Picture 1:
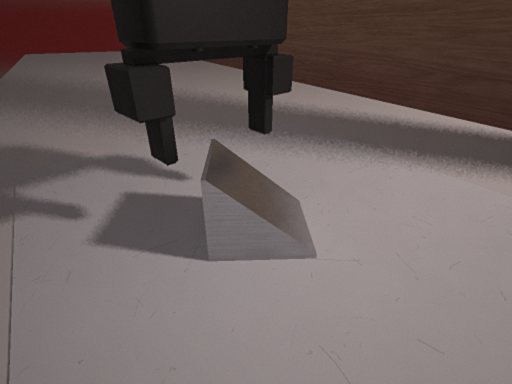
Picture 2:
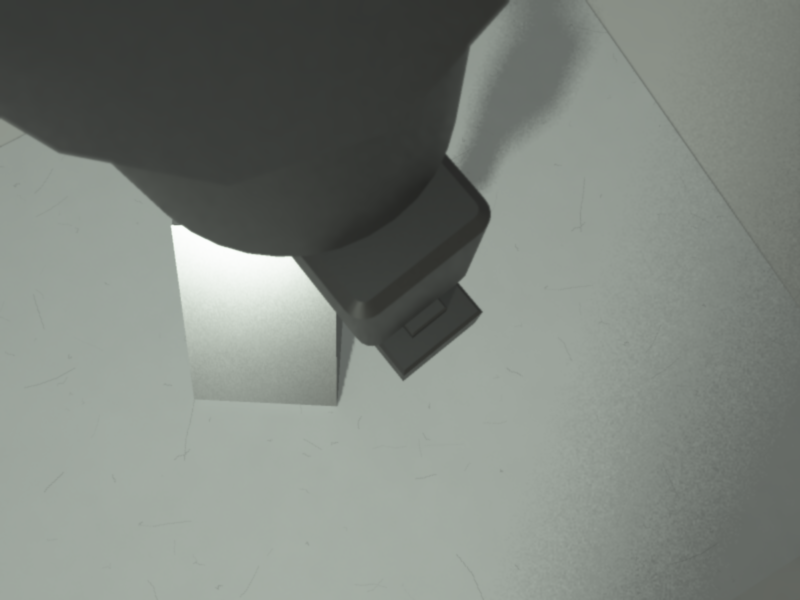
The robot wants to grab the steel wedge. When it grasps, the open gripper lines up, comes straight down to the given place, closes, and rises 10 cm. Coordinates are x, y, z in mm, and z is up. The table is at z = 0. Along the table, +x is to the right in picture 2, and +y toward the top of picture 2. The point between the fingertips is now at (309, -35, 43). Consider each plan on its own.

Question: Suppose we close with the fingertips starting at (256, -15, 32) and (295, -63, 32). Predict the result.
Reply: It slips out of the fingers as they lift.

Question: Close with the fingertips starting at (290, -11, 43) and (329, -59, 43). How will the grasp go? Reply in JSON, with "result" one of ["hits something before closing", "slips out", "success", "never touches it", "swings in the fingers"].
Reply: {"result": "slips out"}

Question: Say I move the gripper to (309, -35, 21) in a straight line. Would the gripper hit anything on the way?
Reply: No.
